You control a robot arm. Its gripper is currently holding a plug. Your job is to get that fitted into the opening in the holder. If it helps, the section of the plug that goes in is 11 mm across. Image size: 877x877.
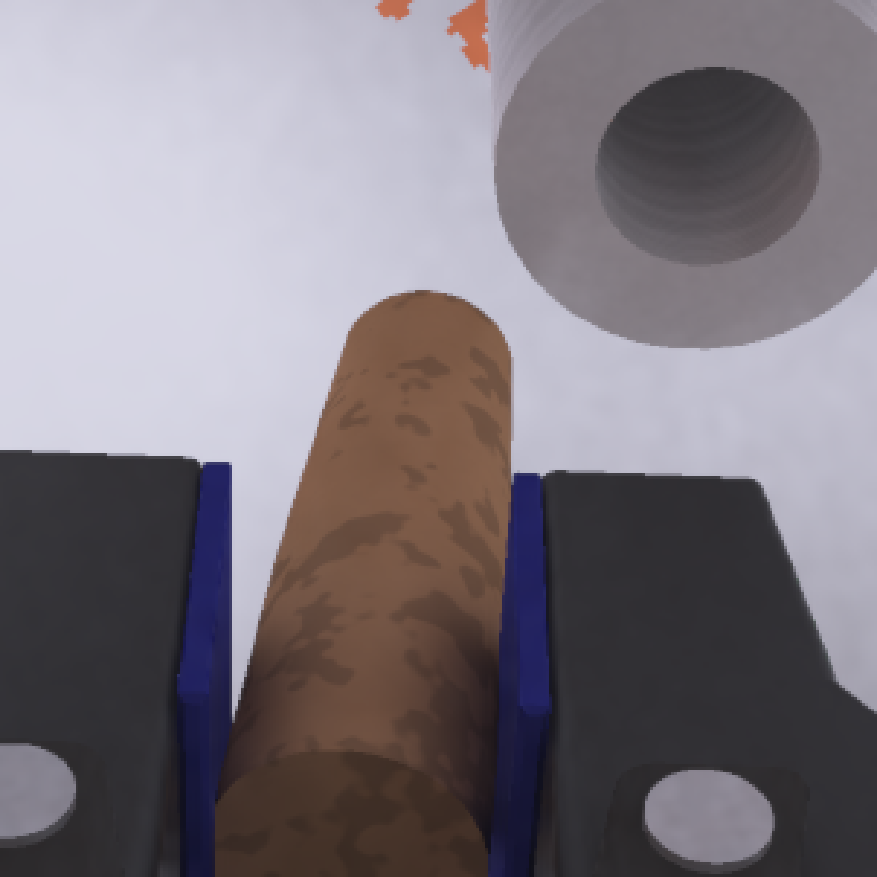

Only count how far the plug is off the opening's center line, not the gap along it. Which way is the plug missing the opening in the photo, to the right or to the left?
It's missing it to the left.
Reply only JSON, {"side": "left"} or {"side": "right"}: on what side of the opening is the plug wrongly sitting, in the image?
{"side": "left"}
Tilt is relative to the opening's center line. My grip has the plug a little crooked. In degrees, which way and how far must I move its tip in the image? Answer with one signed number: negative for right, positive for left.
5°
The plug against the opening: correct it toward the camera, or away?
toward the camera
